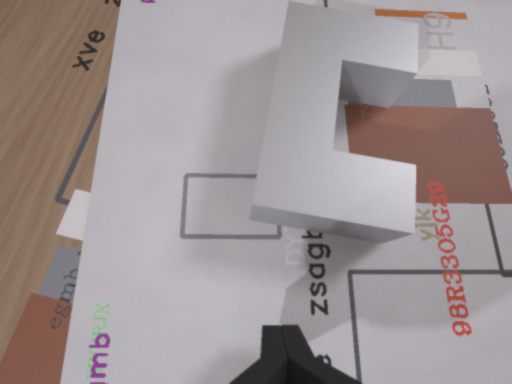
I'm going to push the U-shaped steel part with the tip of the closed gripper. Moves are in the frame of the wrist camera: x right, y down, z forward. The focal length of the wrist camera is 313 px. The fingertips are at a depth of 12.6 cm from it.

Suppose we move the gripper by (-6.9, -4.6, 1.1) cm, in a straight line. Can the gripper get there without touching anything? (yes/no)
yes

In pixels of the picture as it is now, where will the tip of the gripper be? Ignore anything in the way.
(120, 227)

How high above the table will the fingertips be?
1.2 cm

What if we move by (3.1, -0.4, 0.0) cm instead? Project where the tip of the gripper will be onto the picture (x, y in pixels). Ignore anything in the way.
(356, 334)
